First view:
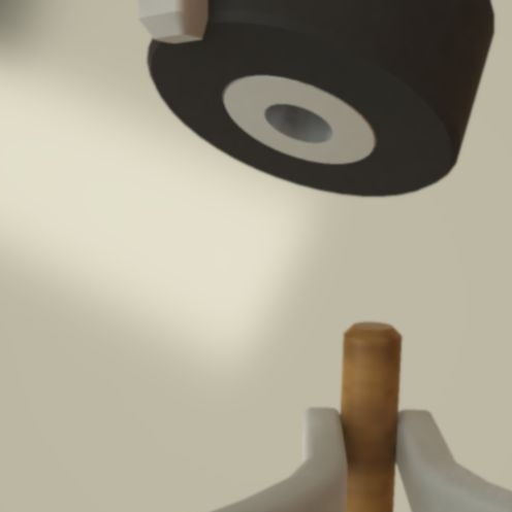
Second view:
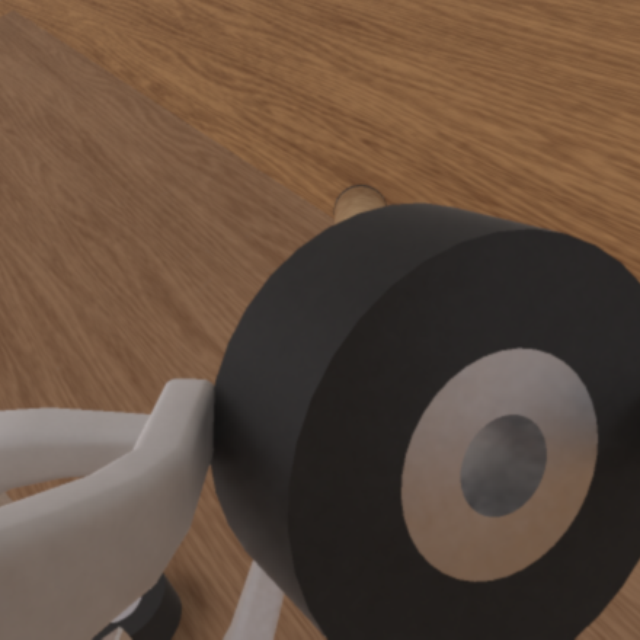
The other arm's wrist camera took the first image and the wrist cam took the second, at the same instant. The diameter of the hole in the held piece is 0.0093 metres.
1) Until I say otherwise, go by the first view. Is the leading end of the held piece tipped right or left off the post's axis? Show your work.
Leading end at [298, 124]
10 mm back along its center line: [321, 58]
If it were straight, that would be at [300, 43]
The difference has a component of 20.2 px right
At about 7.71 px/mm, that's 20.2 / 7.71 = 2.6 mm
Its back end leans asin(2.6 / 10) = 15° that way, so its leading end points left
=> left
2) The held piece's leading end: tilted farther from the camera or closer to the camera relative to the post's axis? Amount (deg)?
closer, 24°
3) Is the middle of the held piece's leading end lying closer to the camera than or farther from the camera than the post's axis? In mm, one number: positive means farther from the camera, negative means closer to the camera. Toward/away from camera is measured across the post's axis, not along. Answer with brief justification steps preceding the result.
The first view: leading end at [298, 124], post at [372, 325]
The second view: leading end at [397, 404], post at [385, 430]
Let g be the gap along the axis, d the offset away from the first view's camera, and s the offset to the right in the first view
s ≈ -10.3 mm
In the first view it looks 25.7 mm out along the axis: 0.98 g + 0.2 d + 0.01 s = 25.7
In the second view it looks 1.5 mm across the axis (right is positive): 0.88 d + 0.47 s = 1.5
Solving: g = 24.9 mm, d = 7.2 mm
=> +7.2
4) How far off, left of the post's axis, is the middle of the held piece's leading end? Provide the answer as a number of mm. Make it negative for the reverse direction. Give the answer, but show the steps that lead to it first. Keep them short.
Leading end at [298, 124], post at [372, 325]
Gap along the axis ≈ 24.9 mm
Pushed straight on, it lands at [293, 312]
Its miss has a component of 79.2 px left
Scale that way ≈ 7.71 px/mm
Offset = 79.2 / 7.71 = 10.3 mm
=> +10.3
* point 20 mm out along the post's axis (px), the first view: [379, 162]
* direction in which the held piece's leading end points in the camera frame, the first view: [-0.31, 0.93, -0.22]
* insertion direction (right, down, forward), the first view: [-0.02, 0.98, 0.17]
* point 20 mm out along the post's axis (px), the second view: [393, 499]
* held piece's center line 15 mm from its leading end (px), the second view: [485, 454]
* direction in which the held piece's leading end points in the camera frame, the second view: [-0.46, -0.15, 0.88]
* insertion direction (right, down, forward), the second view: [0.02, -0.18, 0.98]
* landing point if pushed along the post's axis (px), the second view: [386, 335]
